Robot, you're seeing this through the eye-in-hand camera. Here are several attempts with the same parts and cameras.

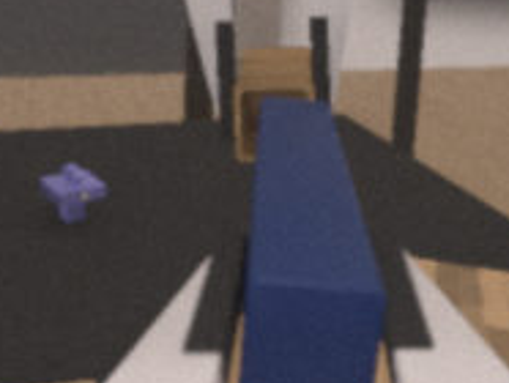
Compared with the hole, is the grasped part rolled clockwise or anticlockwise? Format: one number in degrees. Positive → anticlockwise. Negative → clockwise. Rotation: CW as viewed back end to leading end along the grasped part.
-9
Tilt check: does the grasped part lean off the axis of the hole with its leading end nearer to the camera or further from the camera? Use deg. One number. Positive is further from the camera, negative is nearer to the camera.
-2
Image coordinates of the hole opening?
[274, 122]

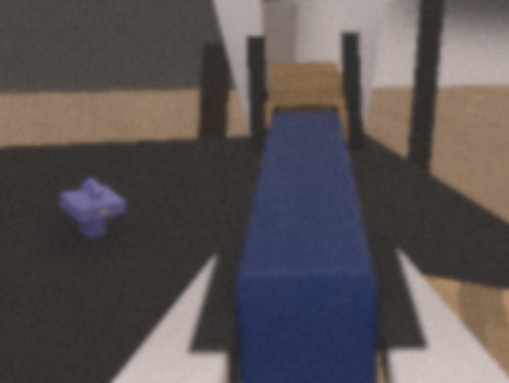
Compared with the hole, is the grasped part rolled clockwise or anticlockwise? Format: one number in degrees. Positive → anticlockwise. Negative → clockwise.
0
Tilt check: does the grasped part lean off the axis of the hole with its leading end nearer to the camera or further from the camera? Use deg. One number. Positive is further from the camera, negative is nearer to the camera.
0
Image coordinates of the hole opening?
[306, 137]

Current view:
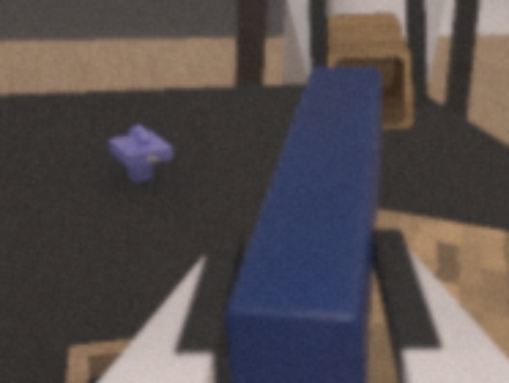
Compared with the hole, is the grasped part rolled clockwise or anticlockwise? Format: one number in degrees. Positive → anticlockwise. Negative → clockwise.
0
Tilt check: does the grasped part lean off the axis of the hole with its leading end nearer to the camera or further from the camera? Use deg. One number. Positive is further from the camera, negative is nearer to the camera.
-6
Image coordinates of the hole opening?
[370, 91]

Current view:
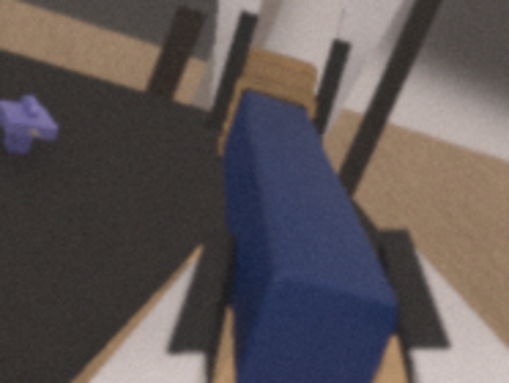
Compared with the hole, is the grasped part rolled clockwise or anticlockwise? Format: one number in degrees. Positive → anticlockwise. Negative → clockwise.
-3
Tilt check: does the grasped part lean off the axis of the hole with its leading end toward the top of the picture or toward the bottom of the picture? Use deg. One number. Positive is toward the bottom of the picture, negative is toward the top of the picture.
-4
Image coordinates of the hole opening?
[266, 128]

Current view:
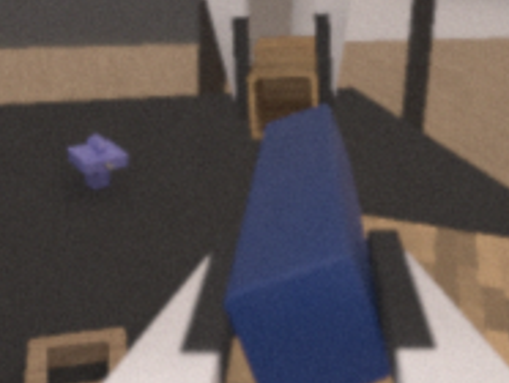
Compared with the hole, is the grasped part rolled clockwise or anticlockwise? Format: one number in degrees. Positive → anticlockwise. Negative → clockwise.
18
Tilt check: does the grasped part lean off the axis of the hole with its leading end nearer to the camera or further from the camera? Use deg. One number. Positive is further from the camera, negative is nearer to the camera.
4
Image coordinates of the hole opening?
[283, 105]

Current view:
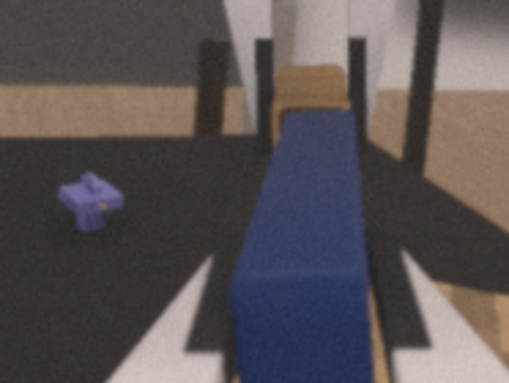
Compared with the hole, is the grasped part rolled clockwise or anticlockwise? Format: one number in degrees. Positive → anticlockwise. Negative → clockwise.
4
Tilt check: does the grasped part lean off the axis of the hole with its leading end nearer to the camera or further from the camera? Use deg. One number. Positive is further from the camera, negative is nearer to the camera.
0
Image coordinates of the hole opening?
[311, 139]
